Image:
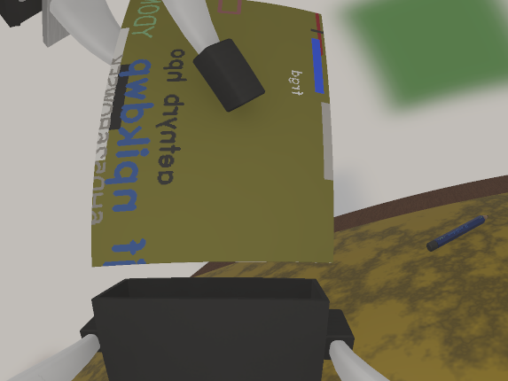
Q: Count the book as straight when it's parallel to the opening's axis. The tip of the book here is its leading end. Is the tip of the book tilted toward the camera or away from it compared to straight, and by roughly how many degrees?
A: Toward the camera, 10°
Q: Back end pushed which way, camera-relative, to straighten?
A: Toward the camera.
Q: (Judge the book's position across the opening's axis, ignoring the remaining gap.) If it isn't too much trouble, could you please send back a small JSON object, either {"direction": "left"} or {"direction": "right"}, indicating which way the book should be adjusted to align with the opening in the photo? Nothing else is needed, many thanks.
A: {"direction": "left"}
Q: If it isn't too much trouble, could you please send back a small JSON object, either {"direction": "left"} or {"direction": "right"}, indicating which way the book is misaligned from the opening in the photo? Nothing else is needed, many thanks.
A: {"direction": "right"}
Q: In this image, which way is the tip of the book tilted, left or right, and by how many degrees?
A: Left, 2 degrees
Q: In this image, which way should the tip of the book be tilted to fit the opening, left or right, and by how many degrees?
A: Right, 2 degrees
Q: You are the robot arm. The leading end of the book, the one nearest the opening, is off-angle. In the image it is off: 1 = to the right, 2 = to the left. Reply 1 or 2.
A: 2
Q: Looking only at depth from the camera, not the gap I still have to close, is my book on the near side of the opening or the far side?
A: It's on the near side.
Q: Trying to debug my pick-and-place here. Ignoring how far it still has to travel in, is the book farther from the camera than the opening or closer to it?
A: Closer
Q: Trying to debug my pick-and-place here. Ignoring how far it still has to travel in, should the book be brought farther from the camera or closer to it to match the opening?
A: Farther
